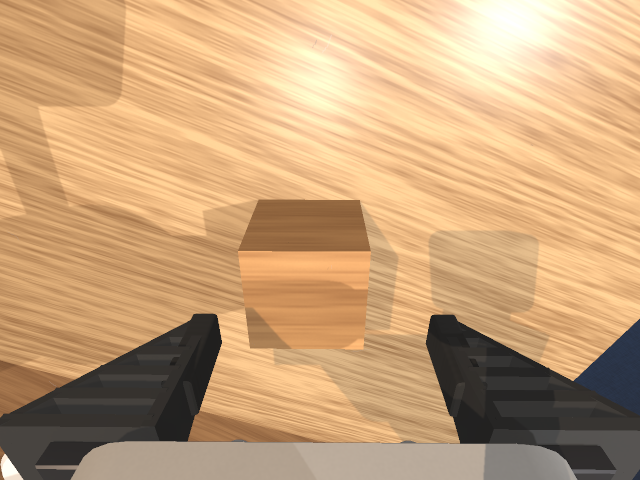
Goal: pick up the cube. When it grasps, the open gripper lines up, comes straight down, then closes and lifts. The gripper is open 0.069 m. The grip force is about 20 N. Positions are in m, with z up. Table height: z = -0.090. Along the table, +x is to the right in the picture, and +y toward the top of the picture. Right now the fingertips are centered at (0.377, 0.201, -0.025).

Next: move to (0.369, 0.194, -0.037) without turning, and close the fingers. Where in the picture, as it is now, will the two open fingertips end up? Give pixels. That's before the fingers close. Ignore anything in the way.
(209, 321) and (395, 321)

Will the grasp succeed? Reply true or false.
false

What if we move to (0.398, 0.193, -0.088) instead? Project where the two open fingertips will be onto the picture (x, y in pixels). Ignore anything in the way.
(295, 253) and (435, 253)

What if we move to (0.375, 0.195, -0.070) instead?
(242, 270) and (396, 270)

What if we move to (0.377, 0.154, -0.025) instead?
(235, 419) and (410, 420)

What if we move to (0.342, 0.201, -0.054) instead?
(149, 278) and (321, 279)

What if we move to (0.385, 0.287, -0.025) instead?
(205, 35) and (519, 34)

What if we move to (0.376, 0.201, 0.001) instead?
(192, 394) and (447, 395)
